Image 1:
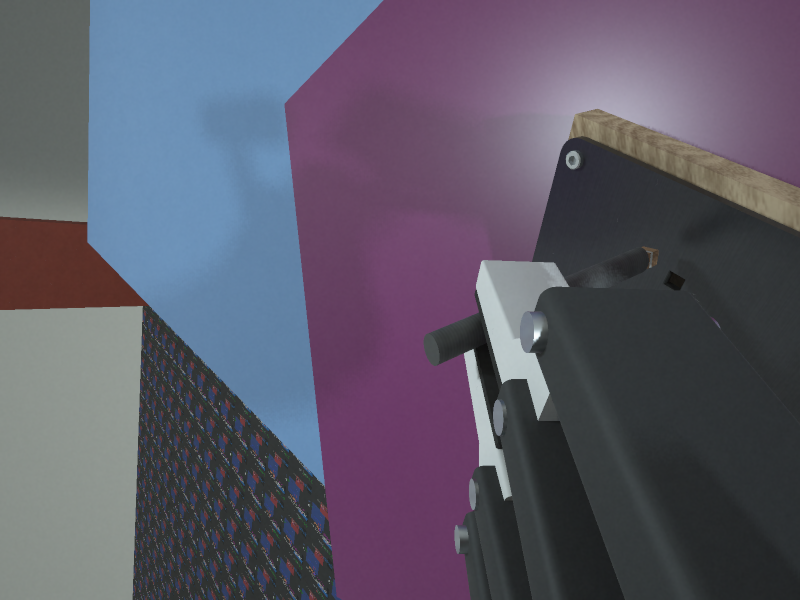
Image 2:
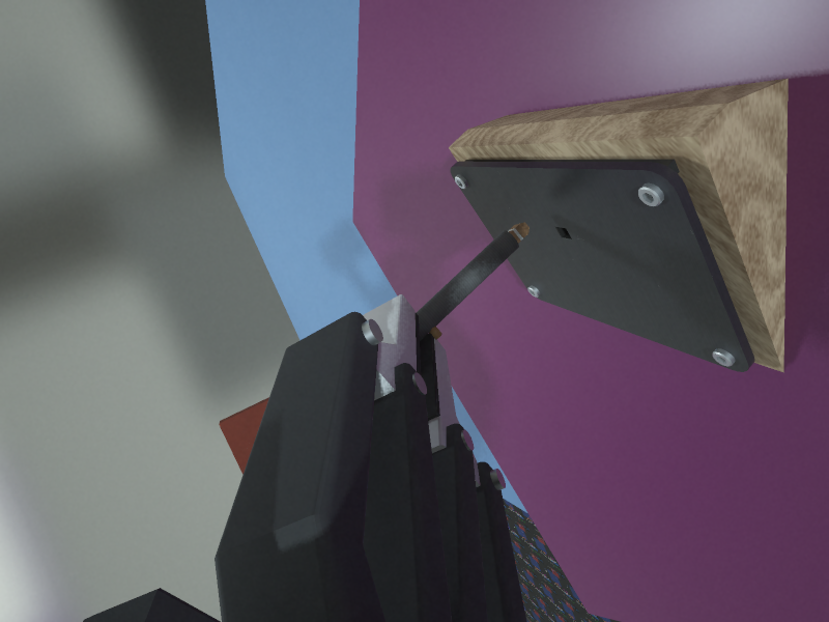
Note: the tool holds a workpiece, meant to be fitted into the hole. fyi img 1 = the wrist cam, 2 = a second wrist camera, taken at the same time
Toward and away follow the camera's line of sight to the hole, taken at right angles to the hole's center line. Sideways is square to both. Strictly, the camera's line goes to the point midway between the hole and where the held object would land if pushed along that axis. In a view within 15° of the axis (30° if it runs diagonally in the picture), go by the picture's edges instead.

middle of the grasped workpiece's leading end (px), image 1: (654, 253)
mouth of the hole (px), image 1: (673, 282)
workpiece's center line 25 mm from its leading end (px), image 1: (581, 284)
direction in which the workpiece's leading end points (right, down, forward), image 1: [0.84, -0.30, 0.45]
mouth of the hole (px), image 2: (563, 233)
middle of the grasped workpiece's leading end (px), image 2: (525, 225)
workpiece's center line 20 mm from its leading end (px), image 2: (473, 274)
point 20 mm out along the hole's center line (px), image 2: (513, 284)
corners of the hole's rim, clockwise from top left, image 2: (555, 227), (565, 228), (572, 239), (561, 238)
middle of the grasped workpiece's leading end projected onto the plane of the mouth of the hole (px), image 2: (540, 210)
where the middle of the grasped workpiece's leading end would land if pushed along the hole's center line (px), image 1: (670, 246)

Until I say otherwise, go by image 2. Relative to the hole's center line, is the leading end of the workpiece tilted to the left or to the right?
right

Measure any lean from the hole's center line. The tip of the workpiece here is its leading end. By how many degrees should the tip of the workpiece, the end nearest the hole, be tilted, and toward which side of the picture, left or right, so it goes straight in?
2° to the left

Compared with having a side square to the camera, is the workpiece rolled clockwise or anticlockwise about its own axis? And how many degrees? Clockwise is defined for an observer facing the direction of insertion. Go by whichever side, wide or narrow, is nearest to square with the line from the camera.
Hard to tell from this view: probably between 20° clockwise and 16° anticlockwise. A closer look or another angle would help.

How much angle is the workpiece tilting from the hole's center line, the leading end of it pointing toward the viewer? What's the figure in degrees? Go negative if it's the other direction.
-1

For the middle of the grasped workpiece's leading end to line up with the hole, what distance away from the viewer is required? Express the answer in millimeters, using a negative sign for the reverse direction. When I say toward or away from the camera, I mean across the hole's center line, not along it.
+0.5

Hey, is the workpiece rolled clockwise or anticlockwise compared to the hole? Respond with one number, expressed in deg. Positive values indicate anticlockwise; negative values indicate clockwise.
+17

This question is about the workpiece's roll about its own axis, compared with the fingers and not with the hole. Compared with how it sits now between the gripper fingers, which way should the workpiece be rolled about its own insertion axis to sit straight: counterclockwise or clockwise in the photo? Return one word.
clockwise

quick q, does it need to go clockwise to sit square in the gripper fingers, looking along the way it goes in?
yes

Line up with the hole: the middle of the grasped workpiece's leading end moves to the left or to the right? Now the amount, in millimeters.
8.8 mm right

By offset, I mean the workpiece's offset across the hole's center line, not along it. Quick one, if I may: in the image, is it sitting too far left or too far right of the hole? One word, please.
left
